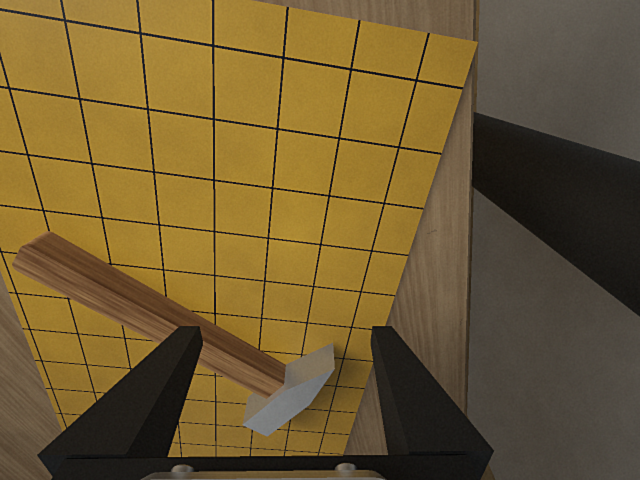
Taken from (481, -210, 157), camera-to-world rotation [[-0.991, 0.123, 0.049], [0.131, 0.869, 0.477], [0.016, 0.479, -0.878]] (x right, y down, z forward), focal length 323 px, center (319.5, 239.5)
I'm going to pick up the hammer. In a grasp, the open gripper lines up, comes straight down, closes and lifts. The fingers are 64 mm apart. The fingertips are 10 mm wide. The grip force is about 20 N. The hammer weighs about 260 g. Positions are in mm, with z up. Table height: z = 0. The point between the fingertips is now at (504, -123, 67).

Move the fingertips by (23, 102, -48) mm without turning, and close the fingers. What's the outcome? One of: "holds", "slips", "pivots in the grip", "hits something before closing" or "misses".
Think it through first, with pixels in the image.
Open fingertips: (237, 397) and (333, 396)
Their height above the table: 18 mm
Way in: clear.
The fingers overlap it by 3 mm from their tips.
Width at the pads: 32 mm
Once gripped, the pads press on it about 5° from head-on.
Weight: about 260 g
Center of mass: (273, 386), 14 mm horizontally from the middle of where it's gripped
The pads can hold that.
Answer: holds
